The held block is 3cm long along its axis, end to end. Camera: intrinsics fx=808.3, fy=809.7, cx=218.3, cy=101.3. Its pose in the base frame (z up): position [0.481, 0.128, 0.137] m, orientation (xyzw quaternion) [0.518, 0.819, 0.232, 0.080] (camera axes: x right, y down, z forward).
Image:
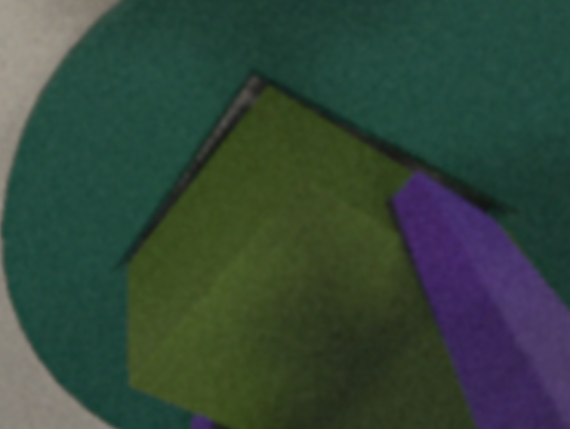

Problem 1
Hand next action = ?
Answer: Roll the held block 3 deg anticlockwise, as seen from its rear end. Then push it straight in.
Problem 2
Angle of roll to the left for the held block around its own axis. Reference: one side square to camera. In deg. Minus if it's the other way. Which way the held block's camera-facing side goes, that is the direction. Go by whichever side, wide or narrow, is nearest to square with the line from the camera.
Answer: +36
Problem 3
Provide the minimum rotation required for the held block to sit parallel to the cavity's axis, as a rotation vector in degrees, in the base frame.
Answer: [0, 0, 0]
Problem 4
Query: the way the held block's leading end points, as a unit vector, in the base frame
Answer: [0.00, 0.00, -1.00]
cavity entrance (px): [320, 244]
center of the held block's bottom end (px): [321, 247]
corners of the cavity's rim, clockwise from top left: [254, 81], [512, 217], [372, 373], [123, 271]
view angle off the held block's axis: 40 deg
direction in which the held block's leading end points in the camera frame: [-0.11, -0.46, 0.88]
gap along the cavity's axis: 1.3 mm
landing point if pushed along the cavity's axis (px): [320, 243]
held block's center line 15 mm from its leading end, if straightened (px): [340, 300]
